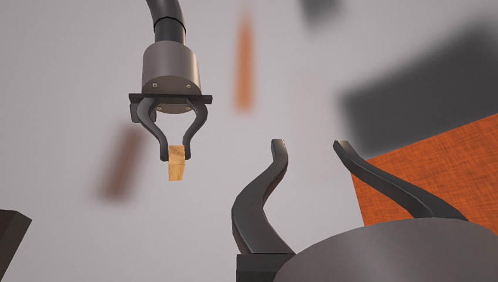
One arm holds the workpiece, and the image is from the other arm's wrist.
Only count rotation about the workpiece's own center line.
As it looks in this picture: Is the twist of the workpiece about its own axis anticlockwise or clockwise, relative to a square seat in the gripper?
clockwise

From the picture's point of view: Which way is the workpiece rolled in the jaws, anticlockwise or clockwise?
clockwise

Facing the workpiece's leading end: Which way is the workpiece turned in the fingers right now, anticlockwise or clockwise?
clockwise

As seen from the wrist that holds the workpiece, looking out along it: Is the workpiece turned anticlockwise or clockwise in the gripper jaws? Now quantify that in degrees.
anticlockwise, 5°
